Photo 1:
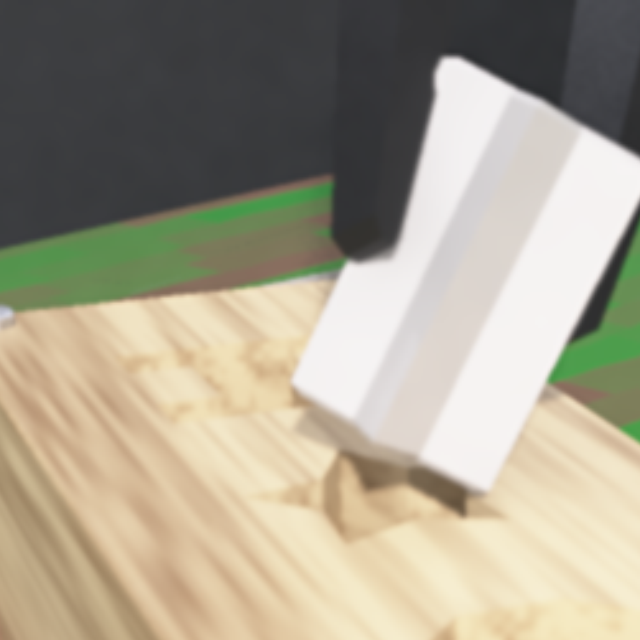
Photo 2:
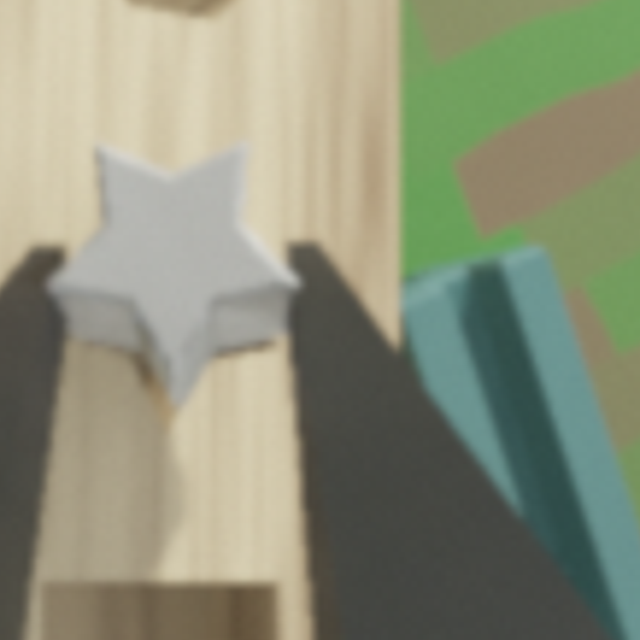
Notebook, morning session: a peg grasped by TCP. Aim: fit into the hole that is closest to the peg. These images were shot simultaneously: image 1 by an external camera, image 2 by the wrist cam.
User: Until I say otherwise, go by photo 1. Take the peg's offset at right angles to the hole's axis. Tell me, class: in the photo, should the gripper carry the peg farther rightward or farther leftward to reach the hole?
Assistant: It should carry it farther leftward.

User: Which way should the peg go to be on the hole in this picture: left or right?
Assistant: left

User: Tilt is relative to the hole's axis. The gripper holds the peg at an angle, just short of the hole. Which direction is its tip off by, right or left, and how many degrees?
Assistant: Left, 28 degrees

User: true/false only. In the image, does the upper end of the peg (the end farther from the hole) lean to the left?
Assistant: false

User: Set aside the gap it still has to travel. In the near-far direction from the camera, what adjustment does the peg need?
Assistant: Move it nearer the camera.

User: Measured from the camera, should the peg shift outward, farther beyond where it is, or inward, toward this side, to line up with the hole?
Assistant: Inward

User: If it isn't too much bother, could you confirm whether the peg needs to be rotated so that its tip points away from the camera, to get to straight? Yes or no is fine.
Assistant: Yes

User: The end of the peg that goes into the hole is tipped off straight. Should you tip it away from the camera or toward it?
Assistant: away

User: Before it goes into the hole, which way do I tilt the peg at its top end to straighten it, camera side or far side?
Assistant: Camera side
